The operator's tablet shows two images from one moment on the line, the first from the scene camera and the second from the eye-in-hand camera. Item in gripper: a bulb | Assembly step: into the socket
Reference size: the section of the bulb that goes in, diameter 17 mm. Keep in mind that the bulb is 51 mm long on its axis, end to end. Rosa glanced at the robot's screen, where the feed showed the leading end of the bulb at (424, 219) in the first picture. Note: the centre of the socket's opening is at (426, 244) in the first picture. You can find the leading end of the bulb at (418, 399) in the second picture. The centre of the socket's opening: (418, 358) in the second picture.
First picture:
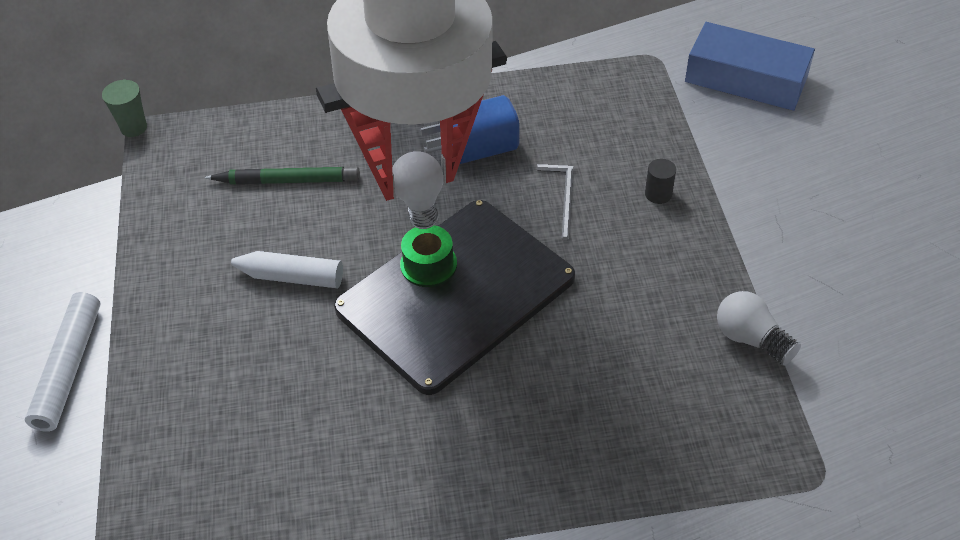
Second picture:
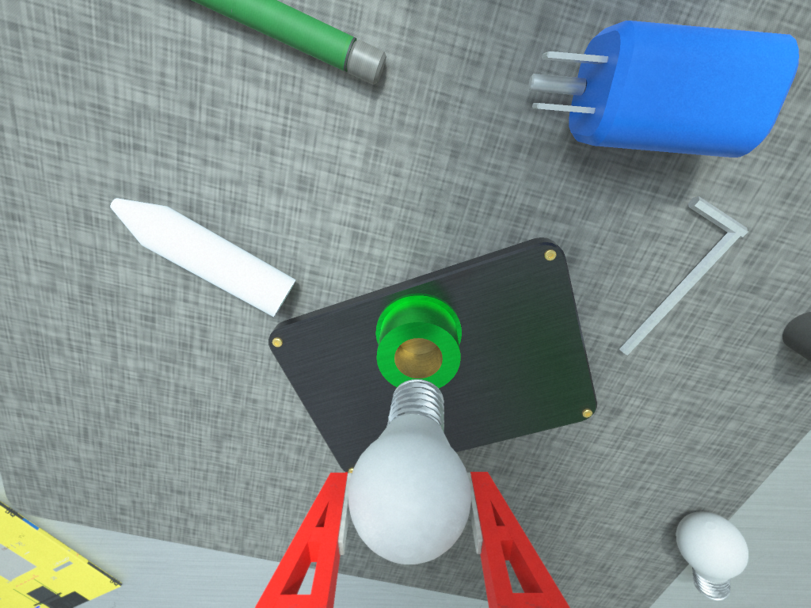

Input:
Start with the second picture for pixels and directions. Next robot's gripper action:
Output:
Swing the bulb's back end 3 degrees right, pivoting on its leading end. Then slide it straight in.
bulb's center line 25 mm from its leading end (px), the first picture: (419, 190)
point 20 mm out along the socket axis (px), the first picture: (424, 222)
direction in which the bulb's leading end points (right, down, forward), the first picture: [0.08, 0.61, 0.79]
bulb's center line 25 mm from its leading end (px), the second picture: (412, 458)
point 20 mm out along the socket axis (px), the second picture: (418, 392)
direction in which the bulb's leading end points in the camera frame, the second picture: [0.09, -0.44, 0.89]
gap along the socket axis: 22.9 mm
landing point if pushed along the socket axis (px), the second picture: (418, 359)
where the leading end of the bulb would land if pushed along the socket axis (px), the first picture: (426, 244)
